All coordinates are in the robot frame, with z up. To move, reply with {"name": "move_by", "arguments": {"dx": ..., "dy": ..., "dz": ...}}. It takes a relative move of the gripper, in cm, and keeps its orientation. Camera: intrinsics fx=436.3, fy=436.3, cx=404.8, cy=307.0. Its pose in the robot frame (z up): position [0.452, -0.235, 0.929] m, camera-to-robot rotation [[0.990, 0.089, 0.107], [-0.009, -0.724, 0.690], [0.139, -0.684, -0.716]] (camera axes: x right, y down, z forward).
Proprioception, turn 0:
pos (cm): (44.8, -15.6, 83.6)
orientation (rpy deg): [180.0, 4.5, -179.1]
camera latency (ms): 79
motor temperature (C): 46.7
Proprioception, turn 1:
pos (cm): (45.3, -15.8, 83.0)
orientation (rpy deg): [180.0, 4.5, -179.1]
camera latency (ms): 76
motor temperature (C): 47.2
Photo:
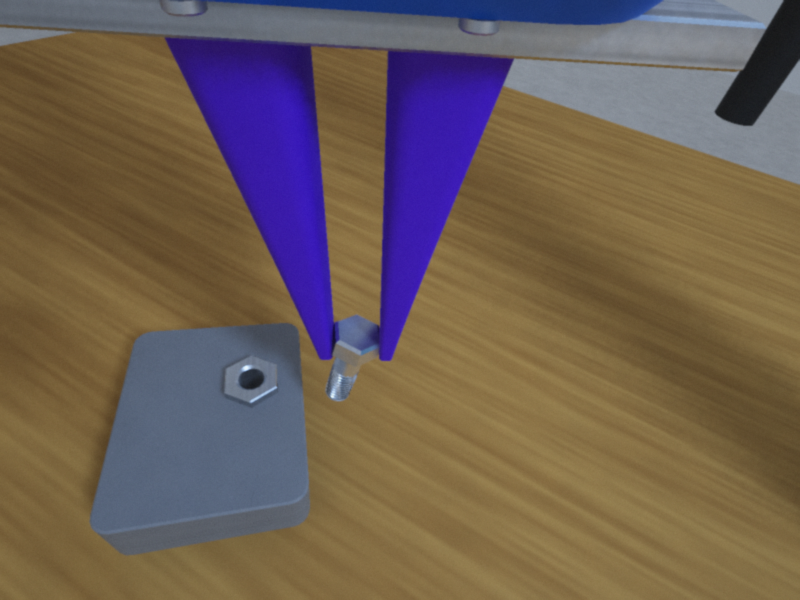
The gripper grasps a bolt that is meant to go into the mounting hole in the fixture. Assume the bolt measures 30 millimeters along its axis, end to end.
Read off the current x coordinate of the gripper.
45.3 cm
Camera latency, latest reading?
76 ms
